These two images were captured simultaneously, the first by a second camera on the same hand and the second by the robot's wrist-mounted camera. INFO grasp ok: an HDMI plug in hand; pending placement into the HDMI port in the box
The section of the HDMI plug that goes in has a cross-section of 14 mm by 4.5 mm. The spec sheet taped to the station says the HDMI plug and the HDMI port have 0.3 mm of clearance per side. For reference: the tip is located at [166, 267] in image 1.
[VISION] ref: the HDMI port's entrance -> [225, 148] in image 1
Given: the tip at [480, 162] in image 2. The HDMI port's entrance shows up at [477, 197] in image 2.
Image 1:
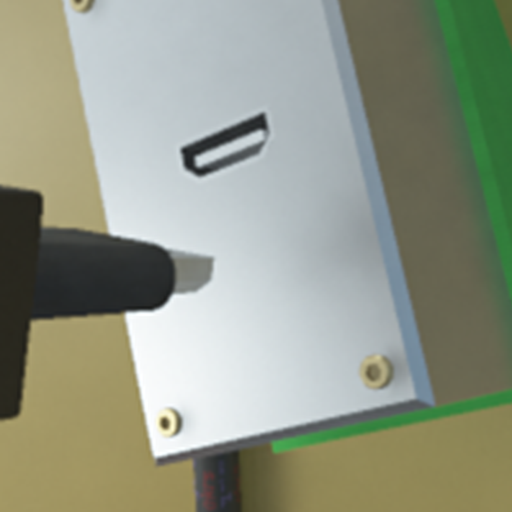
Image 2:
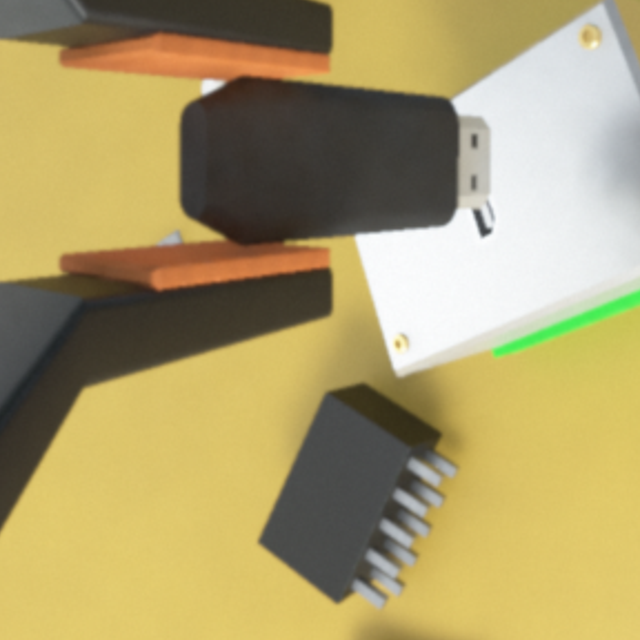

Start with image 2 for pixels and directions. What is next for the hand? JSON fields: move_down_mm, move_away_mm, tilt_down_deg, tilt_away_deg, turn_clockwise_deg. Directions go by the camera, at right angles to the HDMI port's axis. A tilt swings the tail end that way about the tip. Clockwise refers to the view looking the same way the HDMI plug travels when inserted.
{"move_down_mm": 5.9, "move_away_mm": 15.2, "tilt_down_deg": 0, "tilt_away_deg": 1, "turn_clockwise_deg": -24}
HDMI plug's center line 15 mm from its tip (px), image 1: [73, 269]
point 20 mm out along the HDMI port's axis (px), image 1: [121, 131]
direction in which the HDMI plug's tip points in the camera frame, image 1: [0.56, -0.02, 0.83]
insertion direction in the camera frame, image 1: [0.56, 0.00, 0.83]
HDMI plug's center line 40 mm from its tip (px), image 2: [253, 160]
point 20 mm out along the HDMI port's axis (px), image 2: [396, 202]
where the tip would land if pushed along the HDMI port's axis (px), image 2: [545, 162]
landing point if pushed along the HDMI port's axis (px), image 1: [250, 267]
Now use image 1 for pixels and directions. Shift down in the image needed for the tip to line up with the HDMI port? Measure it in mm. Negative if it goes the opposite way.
-15.2
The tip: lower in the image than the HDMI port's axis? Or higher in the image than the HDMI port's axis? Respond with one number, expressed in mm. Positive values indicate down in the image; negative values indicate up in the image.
15.2
